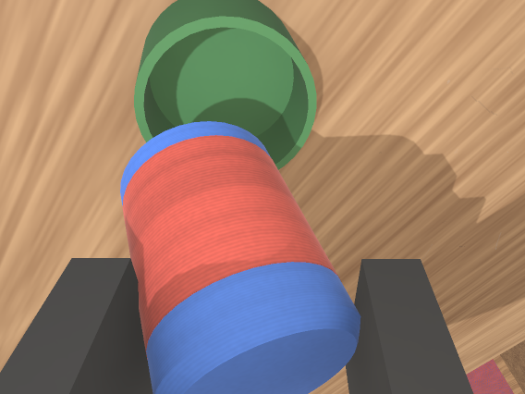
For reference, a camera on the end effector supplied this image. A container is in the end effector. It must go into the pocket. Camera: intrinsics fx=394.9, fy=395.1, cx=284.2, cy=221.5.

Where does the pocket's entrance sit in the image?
(229, 113)
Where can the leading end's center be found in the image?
(198, 180)
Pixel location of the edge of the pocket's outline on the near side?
(223, 27)
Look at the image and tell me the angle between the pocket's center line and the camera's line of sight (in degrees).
27.4
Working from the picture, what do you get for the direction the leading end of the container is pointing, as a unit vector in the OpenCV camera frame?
[-0.36, -0.70, 0.61]
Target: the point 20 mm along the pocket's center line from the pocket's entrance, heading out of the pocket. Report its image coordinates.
(239, 174)
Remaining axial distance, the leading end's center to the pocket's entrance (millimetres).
7 mm
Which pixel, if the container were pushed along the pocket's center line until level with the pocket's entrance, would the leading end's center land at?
(198, 161)
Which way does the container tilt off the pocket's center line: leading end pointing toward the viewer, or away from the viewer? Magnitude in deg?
5.2 degrees toward
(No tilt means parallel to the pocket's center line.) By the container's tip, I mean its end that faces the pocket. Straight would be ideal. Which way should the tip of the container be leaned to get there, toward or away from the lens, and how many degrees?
Away from the lens, 5.2°
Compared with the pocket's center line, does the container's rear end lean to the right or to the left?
Right
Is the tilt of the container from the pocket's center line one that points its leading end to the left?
Yes
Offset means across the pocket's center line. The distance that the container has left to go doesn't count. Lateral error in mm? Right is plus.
-7 mm
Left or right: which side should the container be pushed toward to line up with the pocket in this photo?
right
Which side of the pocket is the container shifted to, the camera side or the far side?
The far side, 10 mm.
